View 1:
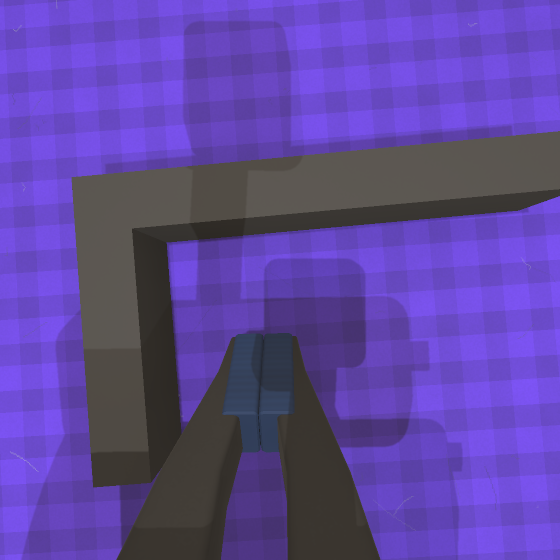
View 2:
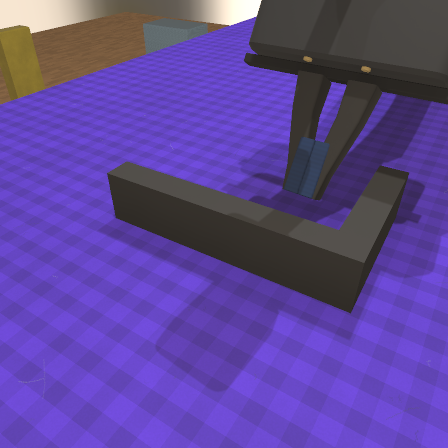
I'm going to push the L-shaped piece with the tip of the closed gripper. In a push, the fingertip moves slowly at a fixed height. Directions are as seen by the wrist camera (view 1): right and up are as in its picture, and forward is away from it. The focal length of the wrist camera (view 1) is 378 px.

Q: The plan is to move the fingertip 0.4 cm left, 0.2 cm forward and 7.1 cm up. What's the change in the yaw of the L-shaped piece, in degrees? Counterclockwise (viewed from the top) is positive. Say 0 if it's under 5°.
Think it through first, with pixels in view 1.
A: The push goes from (264, 351) to (254, 144).
In view 1, it goes mostly up.
The center of mass is at (259, 246).
The push's line passes through the center of mass.
Pushing up, through the center of mass, slides it with almost no turn.
Answer: 0
